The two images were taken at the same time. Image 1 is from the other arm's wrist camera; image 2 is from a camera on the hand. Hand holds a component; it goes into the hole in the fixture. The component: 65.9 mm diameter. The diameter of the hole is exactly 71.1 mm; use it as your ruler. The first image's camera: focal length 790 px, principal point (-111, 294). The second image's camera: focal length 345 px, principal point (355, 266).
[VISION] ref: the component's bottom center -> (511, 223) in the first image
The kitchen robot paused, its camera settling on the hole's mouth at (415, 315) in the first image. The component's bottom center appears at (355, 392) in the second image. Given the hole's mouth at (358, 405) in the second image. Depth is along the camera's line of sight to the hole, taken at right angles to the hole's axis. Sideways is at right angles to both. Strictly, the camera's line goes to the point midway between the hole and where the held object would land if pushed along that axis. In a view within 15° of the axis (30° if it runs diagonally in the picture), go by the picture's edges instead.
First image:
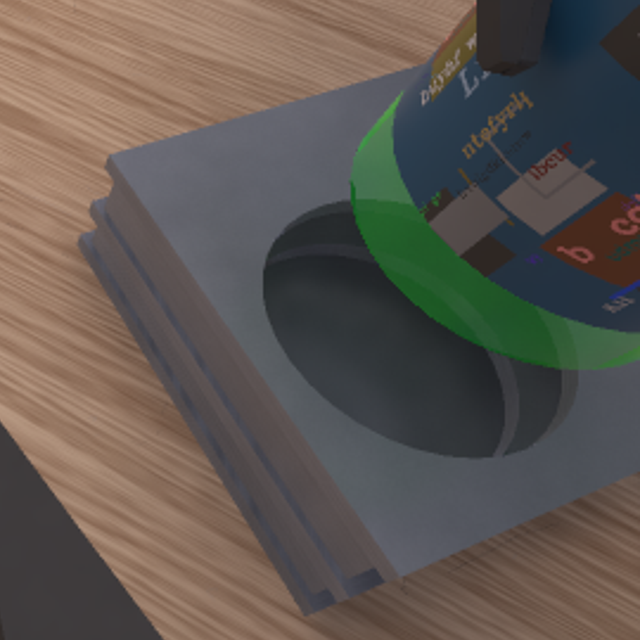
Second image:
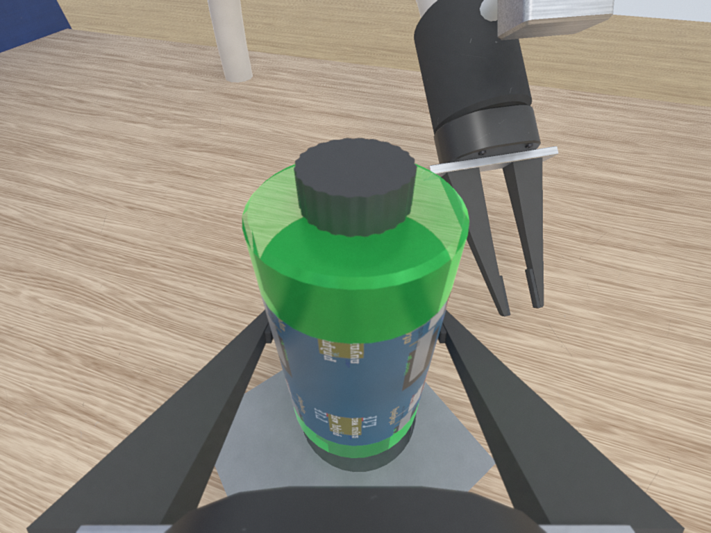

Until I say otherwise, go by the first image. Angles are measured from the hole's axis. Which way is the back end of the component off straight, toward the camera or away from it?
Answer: Toward the camera, by 4°.
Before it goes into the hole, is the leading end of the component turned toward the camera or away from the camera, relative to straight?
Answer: away
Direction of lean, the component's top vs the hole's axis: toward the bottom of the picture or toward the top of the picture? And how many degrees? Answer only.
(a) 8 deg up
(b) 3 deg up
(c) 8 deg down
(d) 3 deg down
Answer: d
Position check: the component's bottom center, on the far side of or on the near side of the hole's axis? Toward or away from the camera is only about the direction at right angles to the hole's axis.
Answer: Far side
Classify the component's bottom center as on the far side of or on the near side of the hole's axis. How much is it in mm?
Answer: Far side, 3.7 mm
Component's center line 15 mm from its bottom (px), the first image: (566, 181)
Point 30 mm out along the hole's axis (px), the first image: (499, 241)
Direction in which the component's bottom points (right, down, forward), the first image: [0.01, 0.45, 0.89]
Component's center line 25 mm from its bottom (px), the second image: (355, 368)
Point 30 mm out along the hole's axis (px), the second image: (358, 387)
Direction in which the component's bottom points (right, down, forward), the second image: [0.00, 0.72, 0.70]
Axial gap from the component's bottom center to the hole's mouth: 32.0 mm
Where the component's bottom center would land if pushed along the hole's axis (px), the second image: (355, 411)
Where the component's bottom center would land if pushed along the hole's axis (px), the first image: (421, 305)
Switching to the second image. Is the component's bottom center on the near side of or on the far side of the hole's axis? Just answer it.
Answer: Near side
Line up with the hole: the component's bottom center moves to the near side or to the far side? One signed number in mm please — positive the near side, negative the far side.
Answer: -3.5
